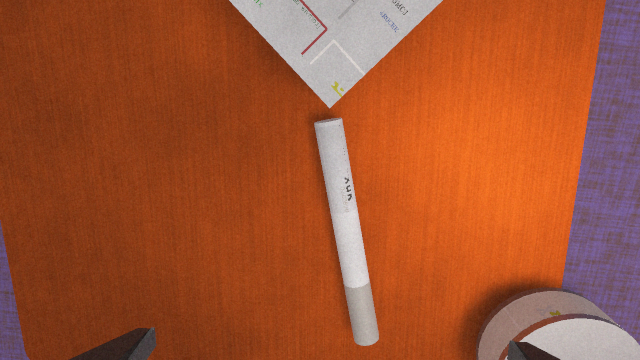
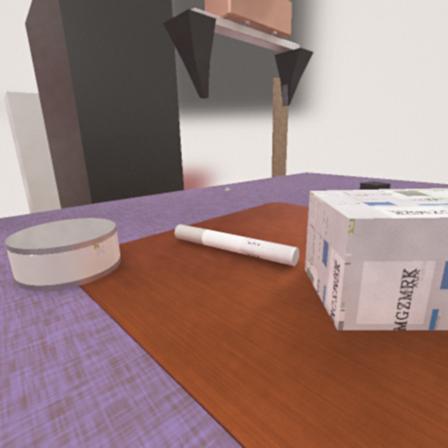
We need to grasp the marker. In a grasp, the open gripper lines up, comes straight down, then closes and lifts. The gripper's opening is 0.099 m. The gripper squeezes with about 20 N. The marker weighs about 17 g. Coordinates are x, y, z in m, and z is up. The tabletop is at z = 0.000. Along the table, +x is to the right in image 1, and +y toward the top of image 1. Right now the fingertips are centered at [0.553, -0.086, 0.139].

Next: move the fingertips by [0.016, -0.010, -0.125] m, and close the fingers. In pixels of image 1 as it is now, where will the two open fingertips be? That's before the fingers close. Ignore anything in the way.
[275, 222] and [445, 227]

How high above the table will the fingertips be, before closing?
0.013 m

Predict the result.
It slips out of the fingers as they lift.
